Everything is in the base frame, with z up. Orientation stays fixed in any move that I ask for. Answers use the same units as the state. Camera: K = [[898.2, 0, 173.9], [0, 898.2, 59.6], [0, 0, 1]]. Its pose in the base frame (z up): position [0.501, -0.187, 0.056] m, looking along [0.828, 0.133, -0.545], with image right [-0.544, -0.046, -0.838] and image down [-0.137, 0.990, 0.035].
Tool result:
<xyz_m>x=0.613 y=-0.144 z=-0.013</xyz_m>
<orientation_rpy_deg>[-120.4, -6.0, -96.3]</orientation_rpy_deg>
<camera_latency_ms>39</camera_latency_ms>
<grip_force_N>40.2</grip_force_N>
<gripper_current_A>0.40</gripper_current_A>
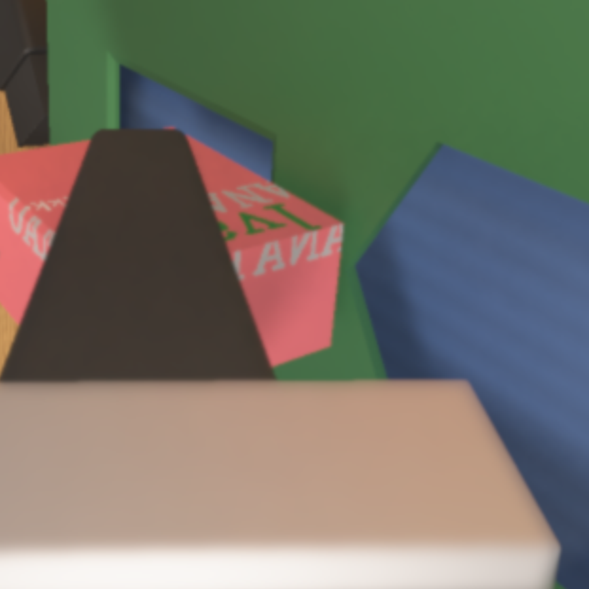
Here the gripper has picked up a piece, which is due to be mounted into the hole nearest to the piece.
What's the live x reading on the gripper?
0.613 m
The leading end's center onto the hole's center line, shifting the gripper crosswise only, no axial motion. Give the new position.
x=0.636 y=-0.148 z=-0.013
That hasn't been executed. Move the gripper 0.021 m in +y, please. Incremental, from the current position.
x=0.000 y=0.021 z=0.000
